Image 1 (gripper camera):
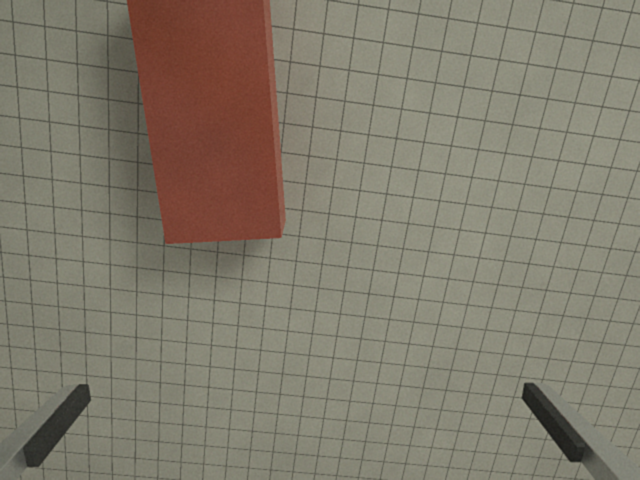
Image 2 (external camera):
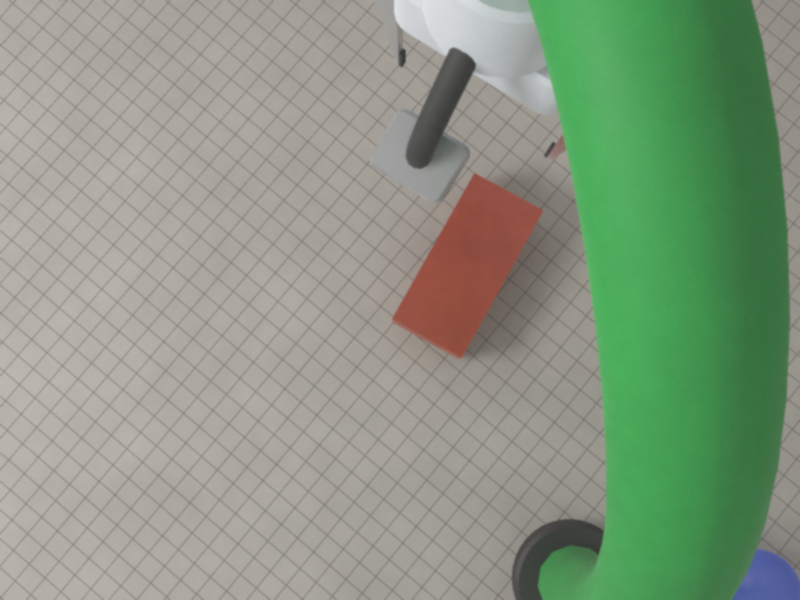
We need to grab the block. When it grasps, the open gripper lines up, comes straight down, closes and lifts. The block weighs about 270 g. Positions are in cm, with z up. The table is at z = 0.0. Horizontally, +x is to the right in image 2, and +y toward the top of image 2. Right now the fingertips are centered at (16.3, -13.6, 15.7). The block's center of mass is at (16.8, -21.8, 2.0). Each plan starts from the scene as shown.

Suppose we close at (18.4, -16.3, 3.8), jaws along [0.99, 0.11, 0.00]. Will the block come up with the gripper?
No.

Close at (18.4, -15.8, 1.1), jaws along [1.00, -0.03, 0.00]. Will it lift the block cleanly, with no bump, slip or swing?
No.

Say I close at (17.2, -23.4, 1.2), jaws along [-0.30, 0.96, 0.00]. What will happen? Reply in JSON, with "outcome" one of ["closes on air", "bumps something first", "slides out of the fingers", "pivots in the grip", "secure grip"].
{"outcome": "bumps something first"}
